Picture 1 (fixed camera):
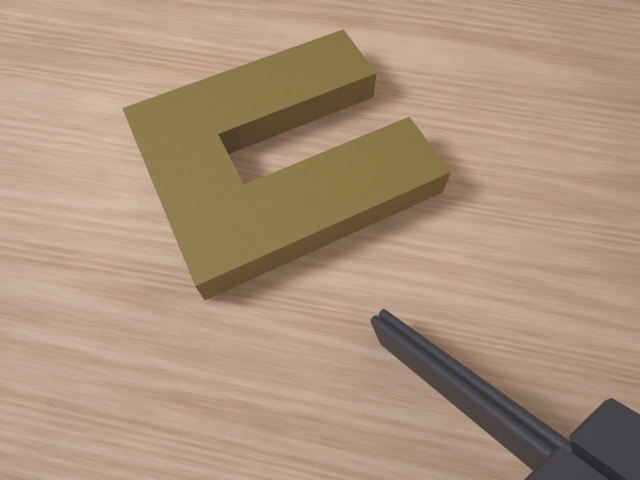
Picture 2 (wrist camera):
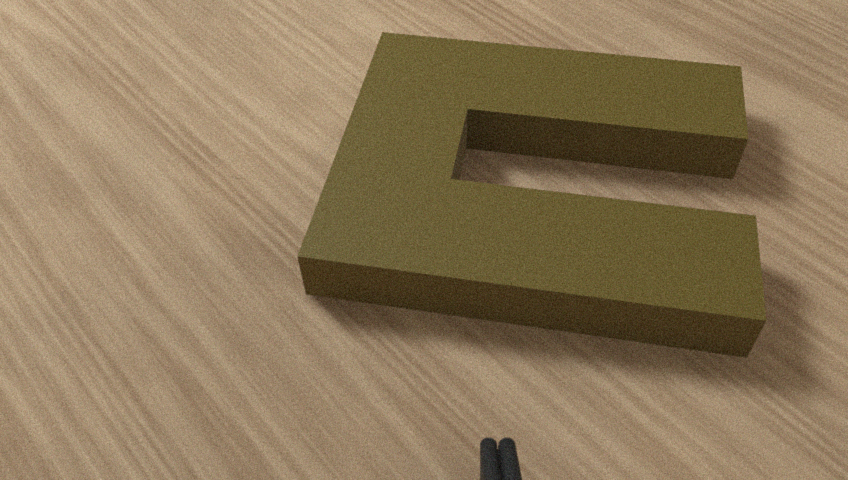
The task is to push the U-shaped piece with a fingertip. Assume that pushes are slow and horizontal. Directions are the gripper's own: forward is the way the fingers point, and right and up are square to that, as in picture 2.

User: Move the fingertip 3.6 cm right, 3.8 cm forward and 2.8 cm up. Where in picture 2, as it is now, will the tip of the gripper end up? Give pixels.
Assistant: (644, 272)

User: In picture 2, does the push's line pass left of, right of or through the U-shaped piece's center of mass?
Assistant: Right of it

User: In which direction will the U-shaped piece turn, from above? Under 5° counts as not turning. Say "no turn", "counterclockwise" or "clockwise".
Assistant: counterclockwise
